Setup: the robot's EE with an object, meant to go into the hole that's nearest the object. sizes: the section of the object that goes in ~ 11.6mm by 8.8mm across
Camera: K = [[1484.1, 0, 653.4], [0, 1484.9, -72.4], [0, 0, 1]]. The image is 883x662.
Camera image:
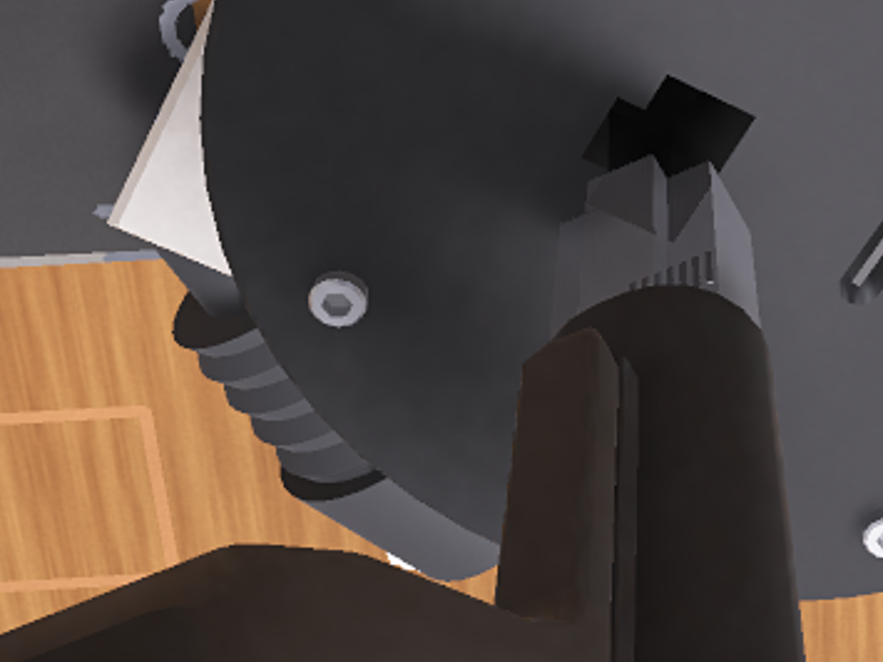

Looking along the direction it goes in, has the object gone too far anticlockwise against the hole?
No
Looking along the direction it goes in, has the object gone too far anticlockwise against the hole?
No
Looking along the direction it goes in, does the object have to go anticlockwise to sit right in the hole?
Yes
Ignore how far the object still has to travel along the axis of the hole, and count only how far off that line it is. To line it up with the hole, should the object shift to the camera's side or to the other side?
the camera's side
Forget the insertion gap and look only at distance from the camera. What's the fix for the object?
Move it toward the camera.
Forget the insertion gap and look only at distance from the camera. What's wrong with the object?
Too far from the camera.
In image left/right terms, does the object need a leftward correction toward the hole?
No
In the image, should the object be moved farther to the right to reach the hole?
Yes
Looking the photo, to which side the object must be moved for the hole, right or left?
Right
